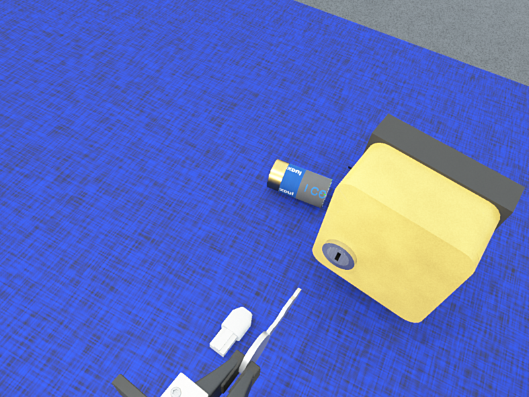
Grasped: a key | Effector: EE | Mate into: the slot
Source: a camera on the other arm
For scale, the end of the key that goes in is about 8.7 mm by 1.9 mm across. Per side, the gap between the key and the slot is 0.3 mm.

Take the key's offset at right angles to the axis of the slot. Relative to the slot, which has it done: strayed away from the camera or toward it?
away
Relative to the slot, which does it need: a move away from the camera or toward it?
toward
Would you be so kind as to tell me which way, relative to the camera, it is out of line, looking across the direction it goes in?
Away from the camera
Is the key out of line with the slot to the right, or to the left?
left
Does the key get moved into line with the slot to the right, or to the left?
right
